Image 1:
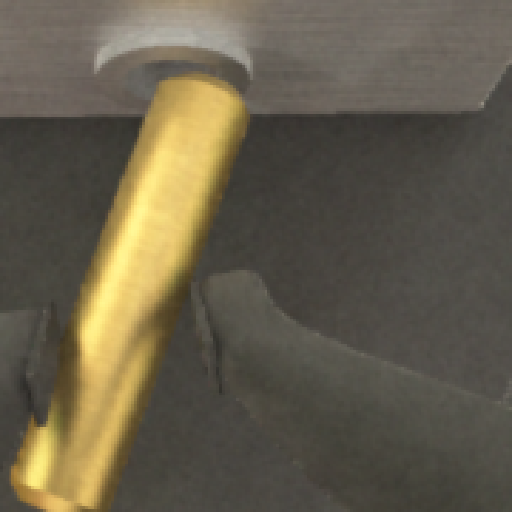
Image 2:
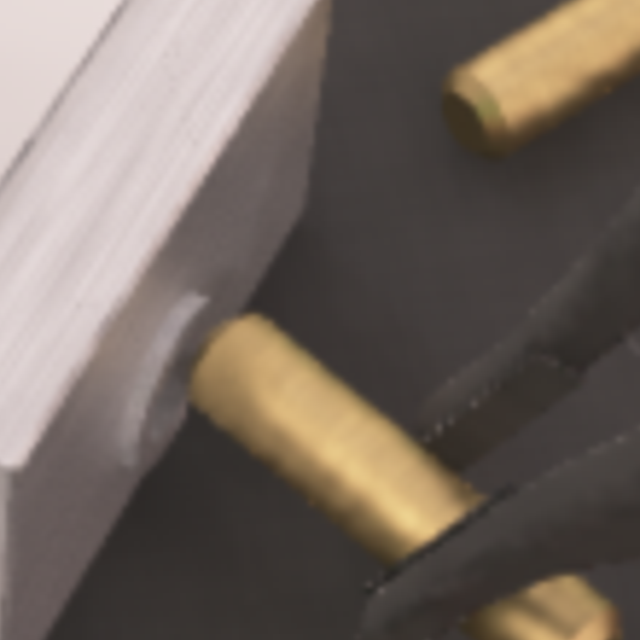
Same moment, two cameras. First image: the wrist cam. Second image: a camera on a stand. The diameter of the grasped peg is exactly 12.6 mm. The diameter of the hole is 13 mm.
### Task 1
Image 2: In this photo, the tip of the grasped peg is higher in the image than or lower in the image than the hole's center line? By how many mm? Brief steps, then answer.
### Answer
Leading end at x=215, y=349, hole at x=176, y=386
Gap along the axis ≈ 2.4 mm
Pushed straight in, it lands at x=196, y=341
Its miss has a component of 49.3 px up in the image
Scale that way ≈ 8.95 px/mm
Offset = 49.3 / 8.95 = 5.5 mm
Final answer: Higher, 5.5 mm

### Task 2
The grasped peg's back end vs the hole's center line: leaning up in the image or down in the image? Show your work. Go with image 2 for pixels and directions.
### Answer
Leading end at x=215, y=349
50 mm back along its center line: x=549, y=628
If it were straight, that would be at x=625, y=527
The difference has a component of 122.3 px down in the image
At about 9.37 px/mm, that's 122.3 / 9.37 = 13.1 mm
Its back end leans asin(13.1 / 50) = 15° that way, so its leading end points up in the image
Final answer: Down

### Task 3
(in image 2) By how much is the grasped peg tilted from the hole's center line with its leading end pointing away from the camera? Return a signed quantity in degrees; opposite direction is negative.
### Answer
11

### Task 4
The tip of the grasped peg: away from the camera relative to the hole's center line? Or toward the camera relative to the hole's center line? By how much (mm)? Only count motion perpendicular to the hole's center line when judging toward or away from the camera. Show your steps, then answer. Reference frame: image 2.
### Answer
Image 2: leading end at x=215, y=349, hole at x=176, y=386
Image 1: leading end at x=208, y=89, hole at x=172, y=82
Let g be the gap along the axis, d the offset away from image 2's camera, and s the offset downward in image 2
s ≈ -5.5 mm
In image 2 it looks 2.5 mm out along the axis: 0.98 g + 0.22 d = 2.5
In image 1 it looks 4.6 mm across the axis (right is positive): 0.61 d - 0.79 s = 4.6
Solving: g = 2.5 mm, d = 0.4 mm
Final answer: Away, 0.4 mm
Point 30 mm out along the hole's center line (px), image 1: x=168, y=304
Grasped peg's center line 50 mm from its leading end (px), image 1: x=72, y=459
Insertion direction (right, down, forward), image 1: [0.02, -0.98, 0.19]
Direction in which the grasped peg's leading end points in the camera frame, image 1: [0.34, -0.93, 0.15]
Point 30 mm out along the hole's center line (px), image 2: x=419, y=492
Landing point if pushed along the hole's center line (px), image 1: x=208, y=72
